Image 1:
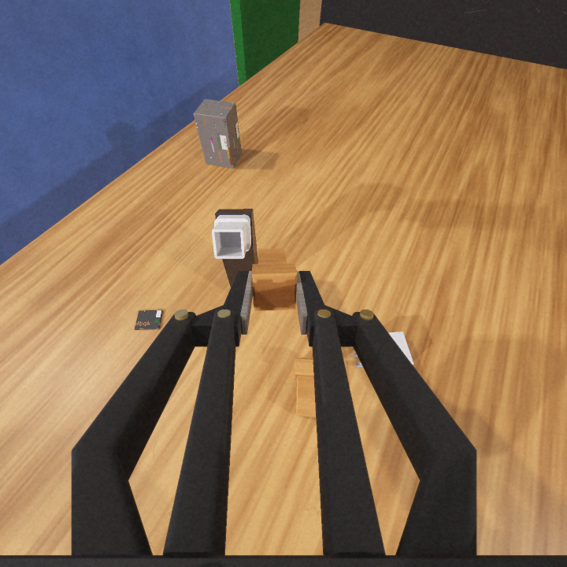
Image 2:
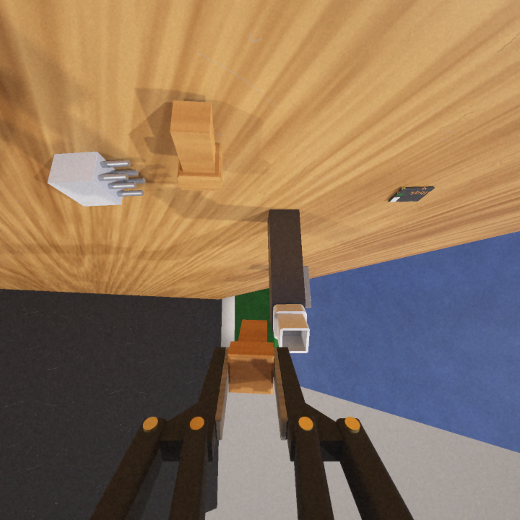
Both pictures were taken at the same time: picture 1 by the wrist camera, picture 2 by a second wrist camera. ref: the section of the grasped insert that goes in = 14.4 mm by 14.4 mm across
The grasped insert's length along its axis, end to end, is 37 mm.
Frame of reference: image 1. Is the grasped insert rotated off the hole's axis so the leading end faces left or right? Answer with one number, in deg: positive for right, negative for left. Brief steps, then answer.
Leading end at (270, 259)
30 mm back along its center line: (274, 286)
If it were straight, that would be at (270, 283)
The difference has a component of 4.3 px right
At about 2.07 px/mm, that's 4.3 / 2.07 = 2.1 mm
Its tail end leans asin(2.1 / 30) = 4° that way, so its leading end points left
Answer: -4
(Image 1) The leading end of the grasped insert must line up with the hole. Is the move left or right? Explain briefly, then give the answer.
Leading end at (270, 259), hole at (228, 244)
Gap along the axis ≈ 2.5 mm
Pushed straight in, it lands at (270, 258)
Its miss has a component of 44.5 px right
Scale that way ≈ 1.73 px/mm
Offset = 44.5 / 1.73 = 25.7 mm
Answer: Left
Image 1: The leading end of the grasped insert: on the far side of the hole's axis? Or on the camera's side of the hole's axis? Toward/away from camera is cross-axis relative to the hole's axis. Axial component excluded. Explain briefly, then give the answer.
Image 1: leading end at (270, 259), hole at (228, 244)
Image 2: leading end at (254, 331), hole at (294, 340)
Let g be the gap along the axis, d the offset away from image 1's camera, and s the offset to the right in image 1
s ≈ 25.7 mm
In image 1 it looks -2.5 mm out along the axis: 0.36 g + 0.91 d - 0.21 s = -2.5
In image 2 it looks -10.4 mm out along the axis: 0.6 g - 0.69 d - 0.4 s = -10.4
Solving: g = 2.4 mm, d = 2.2 mm
Answer: Far side
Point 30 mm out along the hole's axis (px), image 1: (218, 265)
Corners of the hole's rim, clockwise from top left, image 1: (214, 232), (240, 231), (242, 256), (216, 256)
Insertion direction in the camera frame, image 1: [0.00, -0.45, 0.89]
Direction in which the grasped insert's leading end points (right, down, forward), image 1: [-0.06, -0.49, 0.87]
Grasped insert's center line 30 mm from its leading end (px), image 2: (251, 365)
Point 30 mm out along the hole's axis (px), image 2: (304, 378)
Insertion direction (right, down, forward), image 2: [0.00, -0.29, 0.96]
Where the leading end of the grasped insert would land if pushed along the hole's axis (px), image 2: (254, 328)
